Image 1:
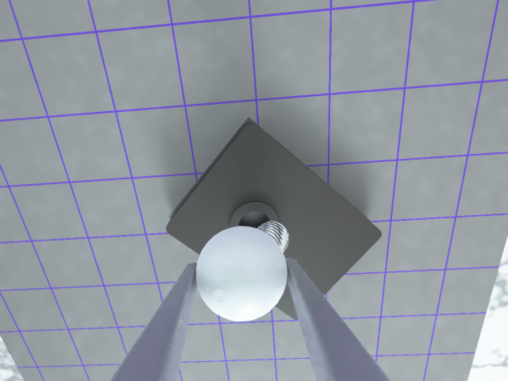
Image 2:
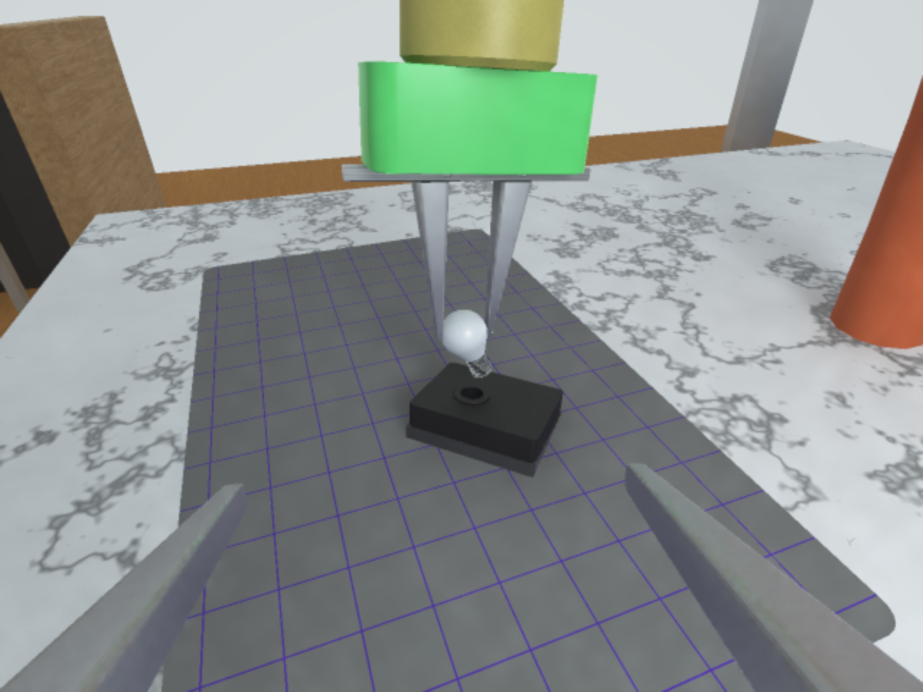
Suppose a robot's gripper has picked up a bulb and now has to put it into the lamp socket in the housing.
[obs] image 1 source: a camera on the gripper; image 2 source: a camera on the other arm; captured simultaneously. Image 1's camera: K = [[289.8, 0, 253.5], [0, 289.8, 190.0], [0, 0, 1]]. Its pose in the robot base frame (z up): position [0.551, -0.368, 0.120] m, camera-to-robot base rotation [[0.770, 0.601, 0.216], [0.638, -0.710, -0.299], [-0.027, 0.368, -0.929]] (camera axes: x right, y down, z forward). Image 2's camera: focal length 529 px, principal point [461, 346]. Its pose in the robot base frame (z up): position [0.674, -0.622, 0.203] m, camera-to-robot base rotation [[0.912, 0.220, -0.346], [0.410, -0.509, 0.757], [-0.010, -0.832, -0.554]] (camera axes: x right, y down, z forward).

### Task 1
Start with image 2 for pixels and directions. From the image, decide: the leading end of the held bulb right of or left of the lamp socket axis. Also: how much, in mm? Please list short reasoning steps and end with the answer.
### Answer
Leading end at [482, 371], lamp socket at [471, 392]
Gap along the axis ≈ 12.1 mm
Pushed straight in, it lands at [481, 390]
Its miss has a component of 9.3 px right
Scale that way ≈ 1.81 px/mm
Offset = 9.3 / 1.81 = 5.1 mm
Final answer: 5.1 mm right

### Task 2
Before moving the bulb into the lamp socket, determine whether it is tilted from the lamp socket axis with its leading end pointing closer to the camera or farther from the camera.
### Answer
Farther

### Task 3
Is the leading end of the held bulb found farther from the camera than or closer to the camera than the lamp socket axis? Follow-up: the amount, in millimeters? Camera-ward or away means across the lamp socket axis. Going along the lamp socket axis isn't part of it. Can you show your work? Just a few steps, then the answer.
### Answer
Image 2: leading end at [482, 371], lamp socket at [471, 392]
Image 1: leading end at [273, 236], lamp socket at [254, 226]
Let g be the gap along the axis, d the offset away from image 2's camera, and s the offset to the right in image 2
s ≈ 5.1 mm
In image 2 it looks 11.9 mm out along the axis: 0.85 g + 0.52 d - 0.01 s = 11.9
In image 1 it looks 4.3 mm out along the axis: 0.39 g - 0.81 d + 0.43 s = 4.3
Solving: g = 12.1 mm, d = 3.2 mm
Final answer: 3.2 mm farther

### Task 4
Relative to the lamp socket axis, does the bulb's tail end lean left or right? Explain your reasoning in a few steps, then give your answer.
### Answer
Leading end at [482, 371]
30 mm back along its center line: [461, 327]
If it were straight, that would be at [486, 321]
The difference has a component of 24.7 px left
At about 1.92 px/mm, that's 24.7 / 1.92 = 12.9 mm
Its tail end leans asin(12.9 / 30) = 25° that way, so its leading end points right
Final answer: Left
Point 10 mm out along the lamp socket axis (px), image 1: [256, 237]
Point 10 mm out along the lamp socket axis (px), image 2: [472, 377]
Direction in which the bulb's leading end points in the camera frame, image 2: [0.39, 0.78, 0.49]
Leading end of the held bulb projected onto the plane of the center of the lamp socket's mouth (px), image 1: [270, 223]

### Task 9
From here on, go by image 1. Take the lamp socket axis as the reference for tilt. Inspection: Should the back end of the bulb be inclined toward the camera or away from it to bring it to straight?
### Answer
The back end should be inclined 8° away from the camera.

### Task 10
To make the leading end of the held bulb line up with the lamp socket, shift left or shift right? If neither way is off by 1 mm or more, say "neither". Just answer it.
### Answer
Left
